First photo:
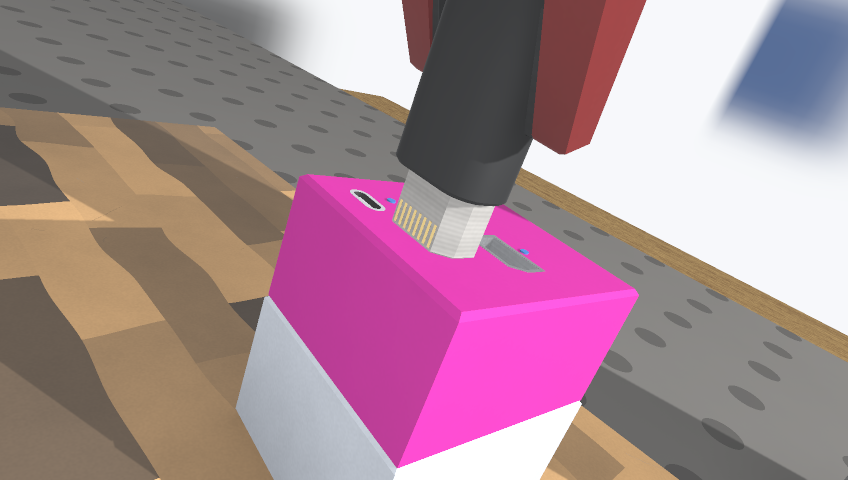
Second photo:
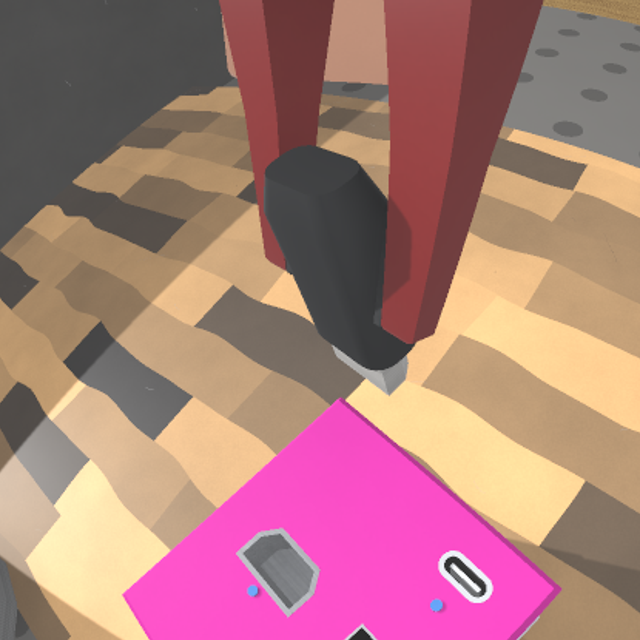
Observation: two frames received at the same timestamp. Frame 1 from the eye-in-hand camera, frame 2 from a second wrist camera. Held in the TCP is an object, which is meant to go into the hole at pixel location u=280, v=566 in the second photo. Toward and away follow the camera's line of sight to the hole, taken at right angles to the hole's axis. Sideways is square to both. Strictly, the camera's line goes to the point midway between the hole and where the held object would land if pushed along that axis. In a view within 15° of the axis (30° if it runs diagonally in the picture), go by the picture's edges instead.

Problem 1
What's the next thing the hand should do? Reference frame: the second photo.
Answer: Move the object 33 mm left and 20 mm toward the camera. Then guide it straight in.
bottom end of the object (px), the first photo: [427, 236]
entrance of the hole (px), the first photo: [505, 253]
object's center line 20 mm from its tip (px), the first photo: [475, 107]
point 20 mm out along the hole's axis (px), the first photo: [542, 167]
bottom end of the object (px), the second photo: [375, 363]
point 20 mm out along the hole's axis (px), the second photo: [236, 532]
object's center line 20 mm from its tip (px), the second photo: [351, 287]
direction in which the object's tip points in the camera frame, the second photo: [0.32, 0.48, 0.82]
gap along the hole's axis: 10 mm
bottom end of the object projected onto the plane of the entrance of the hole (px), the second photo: [385, 393]
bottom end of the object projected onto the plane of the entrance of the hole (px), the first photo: [406, 294]
